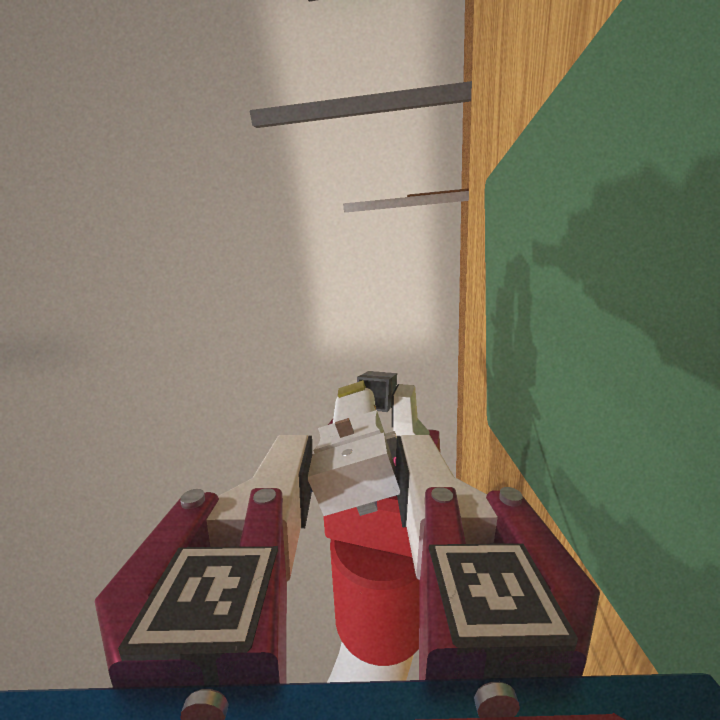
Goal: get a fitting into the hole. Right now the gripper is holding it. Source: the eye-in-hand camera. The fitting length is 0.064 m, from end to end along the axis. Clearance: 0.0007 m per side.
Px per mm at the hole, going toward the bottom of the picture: 1.9
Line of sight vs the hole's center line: 19 degrees
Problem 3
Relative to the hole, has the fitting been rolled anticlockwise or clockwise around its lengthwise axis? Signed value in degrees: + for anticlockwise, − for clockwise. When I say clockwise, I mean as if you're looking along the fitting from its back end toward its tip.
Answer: 19
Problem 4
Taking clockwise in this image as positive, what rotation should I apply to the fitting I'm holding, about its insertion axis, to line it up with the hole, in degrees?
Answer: +19°
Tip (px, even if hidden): (355, 394)
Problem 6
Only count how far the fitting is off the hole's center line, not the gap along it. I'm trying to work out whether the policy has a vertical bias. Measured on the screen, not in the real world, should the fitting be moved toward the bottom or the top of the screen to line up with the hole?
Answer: Bottom
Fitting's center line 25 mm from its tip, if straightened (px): (335, 408)
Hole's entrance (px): (372, 394)
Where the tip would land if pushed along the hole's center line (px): (368, 385)
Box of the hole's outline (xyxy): [359, 380, 385, 408]
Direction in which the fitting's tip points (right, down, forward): [-0.03, -0.29, 0.96]
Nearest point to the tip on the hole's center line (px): (358, 404)
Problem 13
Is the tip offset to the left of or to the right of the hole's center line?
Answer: Left
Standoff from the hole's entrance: 22.9 mm
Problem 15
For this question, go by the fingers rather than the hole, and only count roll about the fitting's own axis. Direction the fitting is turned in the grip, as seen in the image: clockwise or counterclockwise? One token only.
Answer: counterclockwise
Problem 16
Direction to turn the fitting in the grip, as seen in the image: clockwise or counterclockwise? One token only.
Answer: clockwise
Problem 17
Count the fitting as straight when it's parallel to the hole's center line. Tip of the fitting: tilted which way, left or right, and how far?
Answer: 17° to the left
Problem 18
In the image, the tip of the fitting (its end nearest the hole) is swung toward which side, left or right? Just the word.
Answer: left
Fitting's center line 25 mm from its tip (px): (354, 420)
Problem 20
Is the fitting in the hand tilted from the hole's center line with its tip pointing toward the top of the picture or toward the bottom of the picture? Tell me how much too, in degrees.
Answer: 11 degrees up
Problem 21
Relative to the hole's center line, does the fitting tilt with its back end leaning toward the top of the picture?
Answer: No
